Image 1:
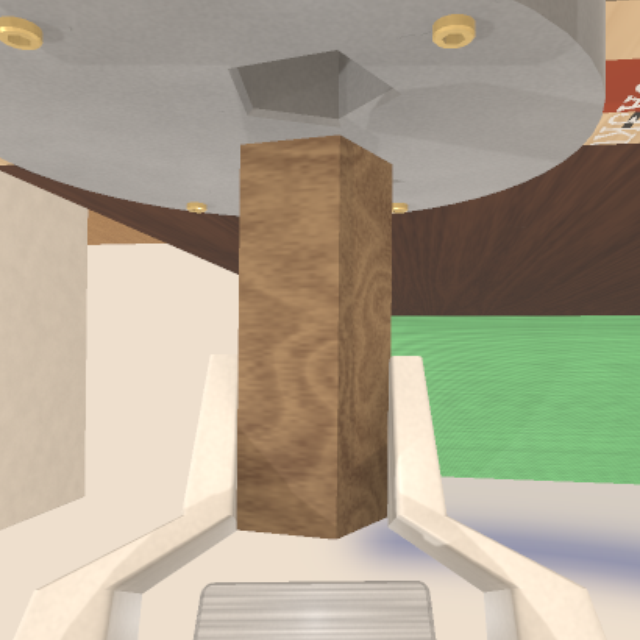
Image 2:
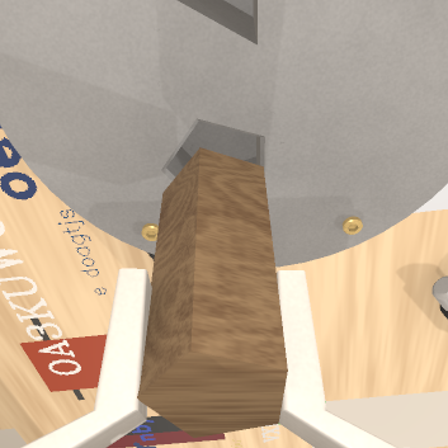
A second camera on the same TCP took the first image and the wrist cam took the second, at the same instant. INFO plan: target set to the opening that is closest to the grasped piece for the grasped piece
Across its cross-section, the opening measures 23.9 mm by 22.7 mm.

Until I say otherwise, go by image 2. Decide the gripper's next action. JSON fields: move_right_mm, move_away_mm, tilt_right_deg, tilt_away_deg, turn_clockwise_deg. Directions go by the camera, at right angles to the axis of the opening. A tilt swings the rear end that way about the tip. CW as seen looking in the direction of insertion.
{"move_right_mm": 0.2, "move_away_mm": 0.0, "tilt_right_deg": 0, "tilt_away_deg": 0, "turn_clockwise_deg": -3}
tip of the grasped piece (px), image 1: (312, 162)
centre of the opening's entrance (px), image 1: (311, 94)
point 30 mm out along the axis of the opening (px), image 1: (309, 291)
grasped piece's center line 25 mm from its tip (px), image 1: (310, 327)
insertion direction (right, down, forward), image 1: [0.01, -1.00, 0.01]
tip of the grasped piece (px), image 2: (217, 193)
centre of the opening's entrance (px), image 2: (218, 168)
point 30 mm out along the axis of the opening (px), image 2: (218, 250)
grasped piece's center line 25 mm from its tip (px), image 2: (217, 269)
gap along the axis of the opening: 10 mm
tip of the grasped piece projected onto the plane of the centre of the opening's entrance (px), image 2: (217, 168)
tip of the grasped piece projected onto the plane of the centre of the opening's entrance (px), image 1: (312, 94)
